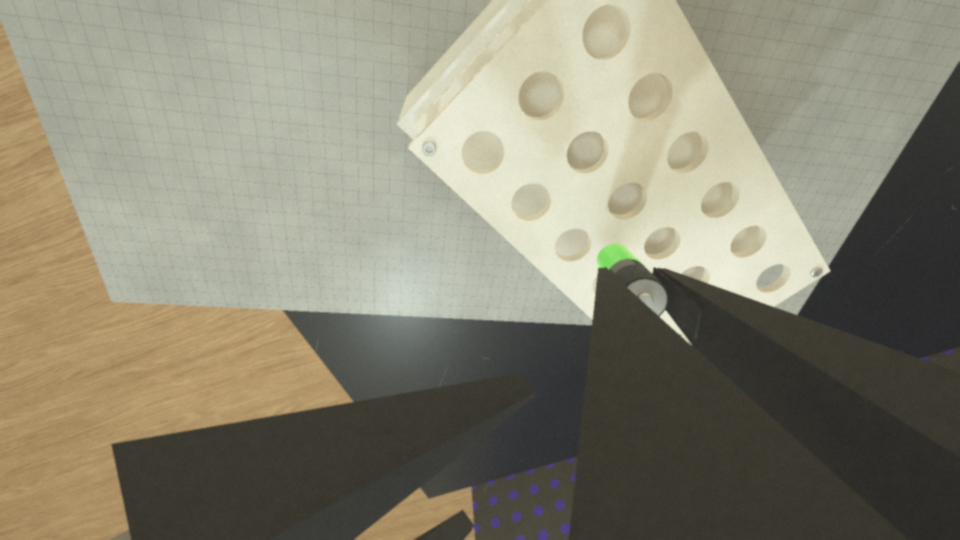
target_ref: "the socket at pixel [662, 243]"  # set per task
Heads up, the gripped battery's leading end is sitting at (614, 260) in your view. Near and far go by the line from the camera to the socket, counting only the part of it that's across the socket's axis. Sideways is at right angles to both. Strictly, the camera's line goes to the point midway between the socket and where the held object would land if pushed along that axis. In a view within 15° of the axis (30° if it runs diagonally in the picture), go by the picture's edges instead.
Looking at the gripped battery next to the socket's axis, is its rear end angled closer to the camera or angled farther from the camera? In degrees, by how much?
20.3° closer
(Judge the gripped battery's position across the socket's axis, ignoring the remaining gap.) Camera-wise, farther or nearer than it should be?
Nearer
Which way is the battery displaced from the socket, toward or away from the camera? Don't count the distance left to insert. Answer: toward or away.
toward
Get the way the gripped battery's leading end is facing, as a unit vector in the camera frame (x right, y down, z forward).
[0.13, -0.26, 0.96]
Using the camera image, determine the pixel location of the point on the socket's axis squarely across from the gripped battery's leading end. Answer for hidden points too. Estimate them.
(679, 262)
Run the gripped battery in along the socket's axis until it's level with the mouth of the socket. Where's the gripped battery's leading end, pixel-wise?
(601, 241)
